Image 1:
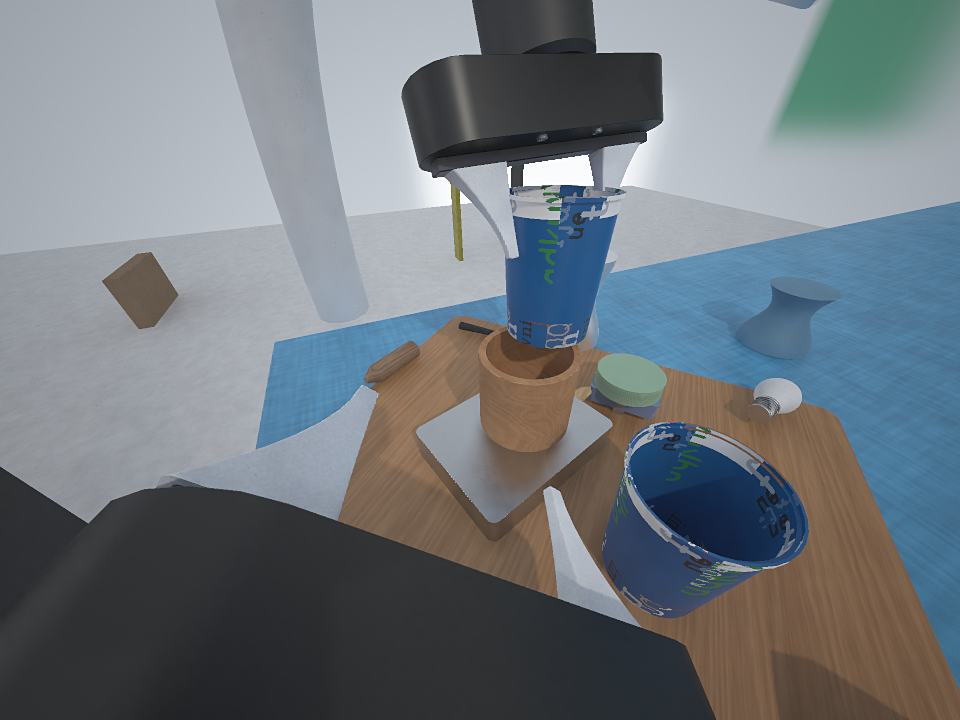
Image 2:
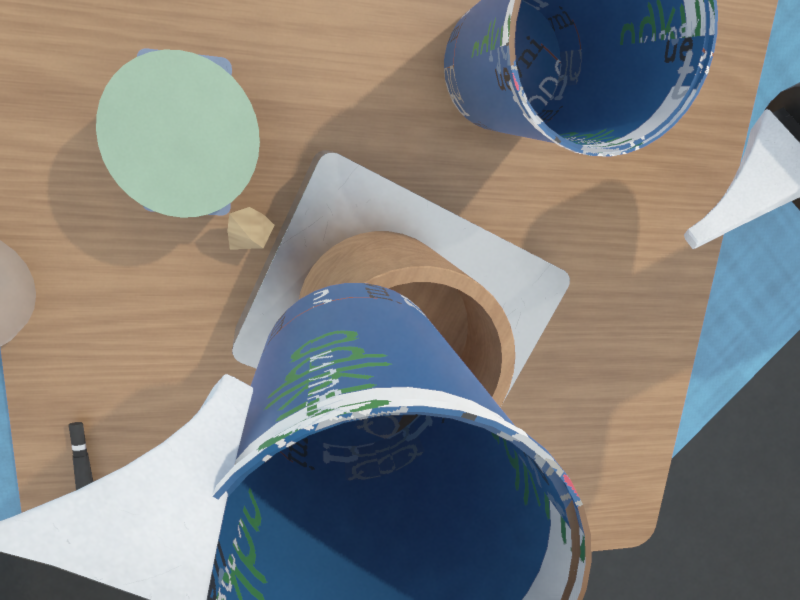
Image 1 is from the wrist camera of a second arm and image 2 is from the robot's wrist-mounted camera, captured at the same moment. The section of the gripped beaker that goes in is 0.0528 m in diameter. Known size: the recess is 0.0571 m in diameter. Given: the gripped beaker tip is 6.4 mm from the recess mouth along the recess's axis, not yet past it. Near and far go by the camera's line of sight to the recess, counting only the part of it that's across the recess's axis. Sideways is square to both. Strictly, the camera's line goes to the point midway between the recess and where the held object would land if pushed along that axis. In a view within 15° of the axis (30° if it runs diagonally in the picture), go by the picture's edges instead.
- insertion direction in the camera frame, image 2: [-0.21, -0.29, 0.93]
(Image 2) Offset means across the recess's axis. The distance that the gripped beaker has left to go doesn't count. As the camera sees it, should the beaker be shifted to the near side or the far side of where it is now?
the far side
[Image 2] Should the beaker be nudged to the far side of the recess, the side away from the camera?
Yes
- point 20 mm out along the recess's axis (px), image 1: (531,324)
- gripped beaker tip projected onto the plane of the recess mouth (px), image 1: (545,336)
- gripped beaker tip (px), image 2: (353,369)
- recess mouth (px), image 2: (416,370)
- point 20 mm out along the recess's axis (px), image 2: (433,398)
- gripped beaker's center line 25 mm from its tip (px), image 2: (360,410)
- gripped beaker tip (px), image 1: (546,328)
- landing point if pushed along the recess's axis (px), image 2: (350,360)
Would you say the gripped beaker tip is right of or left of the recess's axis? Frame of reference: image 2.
left
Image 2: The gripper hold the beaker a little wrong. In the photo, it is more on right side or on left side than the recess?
Left side
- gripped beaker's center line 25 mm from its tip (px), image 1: (550,293)
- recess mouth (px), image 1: (529,350)
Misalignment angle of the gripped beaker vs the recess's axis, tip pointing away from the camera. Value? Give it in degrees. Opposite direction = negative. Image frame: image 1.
-4
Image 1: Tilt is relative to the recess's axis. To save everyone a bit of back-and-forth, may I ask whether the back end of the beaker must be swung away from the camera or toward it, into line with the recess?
Toward
